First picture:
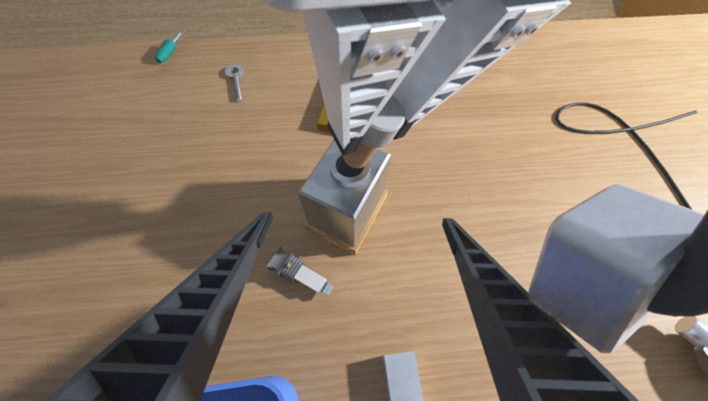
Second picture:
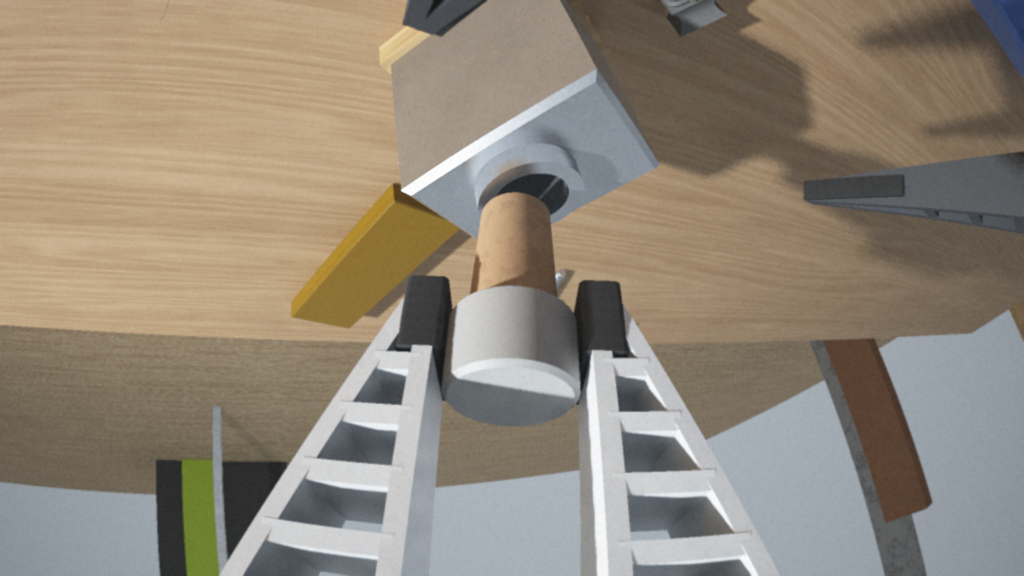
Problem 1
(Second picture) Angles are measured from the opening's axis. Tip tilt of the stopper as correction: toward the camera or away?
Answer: As correction, the tip should be tilted 13° toward the camera.

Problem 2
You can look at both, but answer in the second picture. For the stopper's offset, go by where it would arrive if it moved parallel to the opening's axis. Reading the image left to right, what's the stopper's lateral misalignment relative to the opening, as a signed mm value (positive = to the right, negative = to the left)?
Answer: -5 mm

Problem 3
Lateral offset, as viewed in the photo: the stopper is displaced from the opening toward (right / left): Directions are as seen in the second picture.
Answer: Left

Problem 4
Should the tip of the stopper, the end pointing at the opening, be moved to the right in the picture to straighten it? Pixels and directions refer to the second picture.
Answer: No

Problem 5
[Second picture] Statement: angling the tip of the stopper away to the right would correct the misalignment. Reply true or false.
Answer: false
